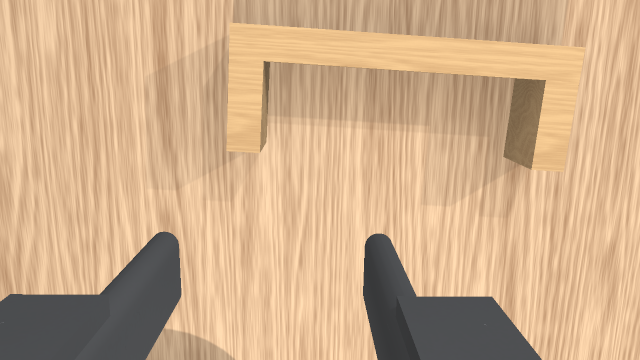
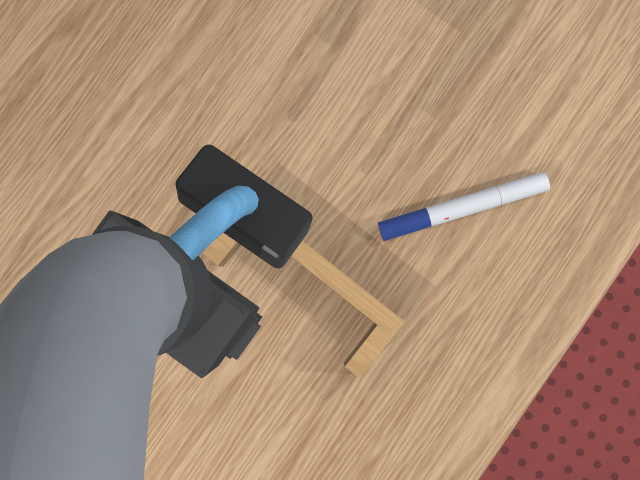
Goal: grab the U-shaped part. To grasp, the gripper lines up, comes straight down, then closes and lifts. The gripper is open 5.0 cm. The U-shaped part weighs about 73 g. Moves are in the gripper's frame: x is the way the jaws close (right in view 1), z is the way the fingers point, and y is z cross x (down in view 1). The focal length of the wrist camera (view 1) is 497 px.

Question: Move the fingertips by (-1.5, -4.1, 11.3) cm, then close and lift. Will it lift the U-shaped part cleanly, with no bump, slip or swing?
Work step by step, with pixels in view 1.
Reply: Open fingertips: (204, 94) and (310, 95)
Their height above the table: 1.6 cm
Way in: clear.
The fingers overlap it by 1.8 cm from their tips.
Width at the pads: 1.5 cm
Once gripped, the pads press on it head-on.
Weight: about 73 g
Center of mass: (398, 74), 7.2 cm horizontally from the middle of where it's gripped
The pads can hold that.
Answer: Yes
